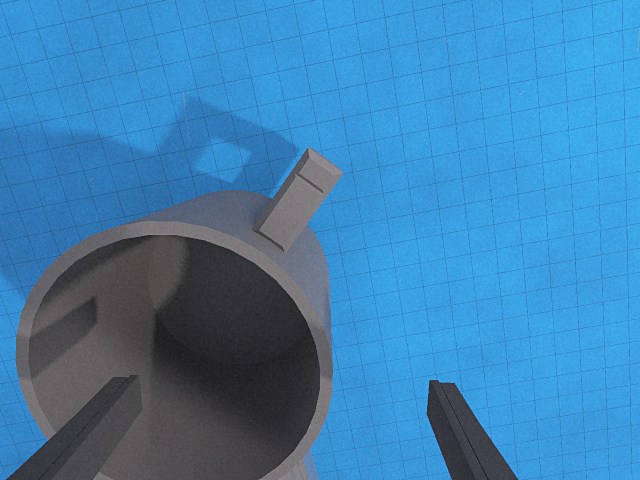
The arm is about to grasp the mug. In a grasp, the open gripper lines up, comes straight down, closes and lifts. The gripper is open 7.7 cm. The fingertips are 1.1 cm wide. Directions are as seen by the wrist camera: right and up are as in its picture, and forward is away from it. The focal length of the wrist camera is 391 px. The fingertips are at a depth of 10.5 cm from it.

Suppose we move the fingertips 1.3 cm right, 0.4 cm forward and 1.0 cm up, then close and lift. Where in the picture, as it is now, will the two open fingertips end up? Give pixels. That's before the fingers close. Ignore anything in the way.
(194, 350) and (470, 355)

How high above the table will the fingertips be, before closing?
7.3 cm

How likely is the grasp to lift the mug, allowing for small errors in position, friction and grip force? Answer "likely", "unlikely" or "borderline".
borderline
